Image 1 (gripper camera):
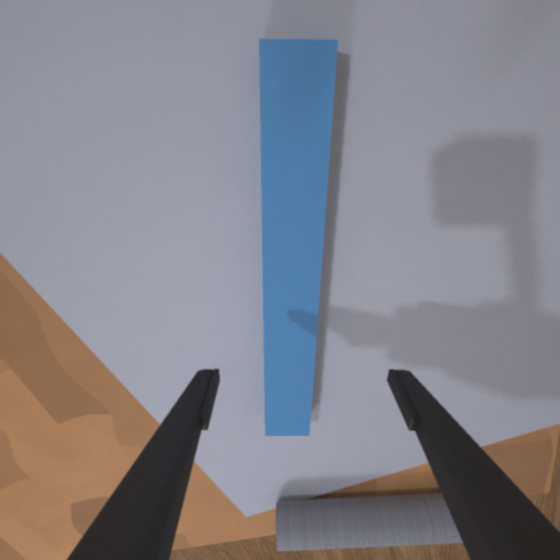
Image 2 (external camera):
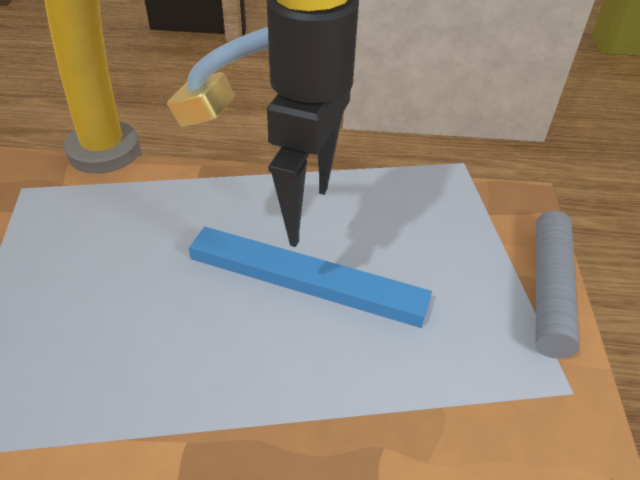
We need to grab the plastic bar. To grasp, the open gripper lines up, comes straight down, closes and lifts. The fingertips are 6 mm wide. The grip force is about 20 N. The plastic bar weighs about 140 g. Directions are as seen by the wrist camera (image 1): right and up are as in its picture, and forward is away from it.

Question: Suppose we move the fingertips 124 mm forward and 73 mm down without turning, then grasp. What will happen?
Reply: It's held firmly, and lifts cleanly.

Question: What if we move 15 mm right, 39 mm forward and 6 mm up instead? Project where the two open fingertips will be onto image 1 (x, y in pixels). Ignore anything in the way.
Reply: (263, 340) and (390, 340)

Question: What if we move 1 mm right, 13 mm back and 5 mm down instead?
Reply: (215, 397) and (401, 398)

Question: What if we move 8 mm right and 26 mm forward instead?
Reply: (246, 357) and (384, 357)
